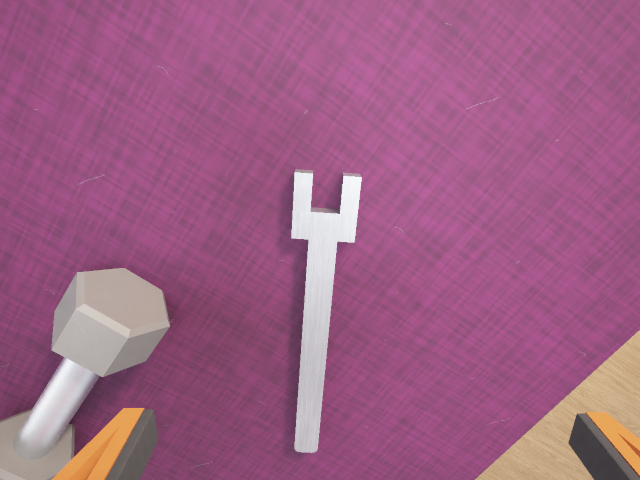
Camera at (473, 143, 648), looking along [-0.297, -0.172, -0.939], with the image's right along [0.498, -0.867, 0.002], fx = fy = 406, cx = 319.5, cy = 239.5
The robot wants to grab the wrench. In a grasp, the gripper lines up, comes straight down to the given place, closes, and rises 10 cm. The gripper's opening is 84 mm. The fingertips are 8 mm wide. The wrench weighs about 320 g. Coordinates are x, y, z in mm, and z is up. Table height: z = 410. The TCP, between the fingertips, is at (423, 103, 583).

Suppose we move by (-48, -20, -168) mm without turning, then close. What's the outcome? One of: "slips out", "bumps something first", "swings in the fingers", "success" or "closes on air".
success
